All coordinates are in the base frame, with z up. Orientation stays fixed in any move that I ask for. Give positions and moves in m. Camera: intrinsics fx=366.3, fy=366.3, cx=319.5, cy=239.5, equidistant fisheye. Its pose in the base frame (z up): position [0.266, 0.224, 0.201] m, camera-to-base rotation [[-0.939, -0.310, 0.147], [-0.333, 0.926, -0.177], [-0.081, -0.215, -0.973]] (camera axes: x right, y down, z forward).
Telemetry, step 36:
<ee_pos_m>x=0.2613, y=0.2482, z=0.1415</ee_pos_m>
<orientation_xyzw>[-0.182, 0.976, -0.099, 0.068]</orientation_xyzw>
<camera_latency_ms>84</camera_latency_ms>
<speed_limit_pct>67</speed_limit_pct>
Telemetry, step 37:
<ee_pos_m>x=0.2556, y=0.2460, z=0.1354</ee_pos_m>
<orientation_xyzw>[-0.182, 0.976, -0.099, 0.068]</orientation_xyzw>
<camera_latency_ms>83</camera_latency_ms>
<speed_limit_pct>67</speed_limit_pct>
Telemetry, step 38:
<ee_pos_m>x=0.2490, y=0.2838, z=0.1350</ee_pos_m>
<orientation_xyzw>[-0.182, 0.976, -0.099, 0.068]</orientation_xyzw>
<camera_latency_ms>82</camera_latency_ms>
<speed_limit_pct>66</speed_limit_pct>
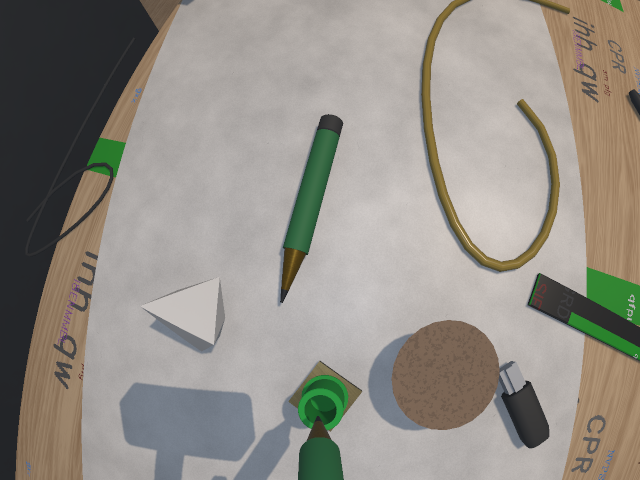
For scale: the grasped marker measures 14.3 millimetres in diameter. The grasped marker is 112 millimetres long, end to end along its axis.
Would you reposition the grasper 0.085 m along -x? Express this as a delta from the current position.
x=-0.0850, y=0.0000, z=0.0000

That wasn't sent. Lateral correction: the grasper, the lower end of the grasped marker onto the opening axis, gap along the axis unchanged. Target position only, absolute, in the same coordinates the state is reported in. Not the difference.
x=0.2490, y=0.2838, z=0.1350

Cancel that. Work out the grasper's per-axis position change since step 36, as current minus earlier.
x=-0.0123, y=0.0356, z=-0.0065
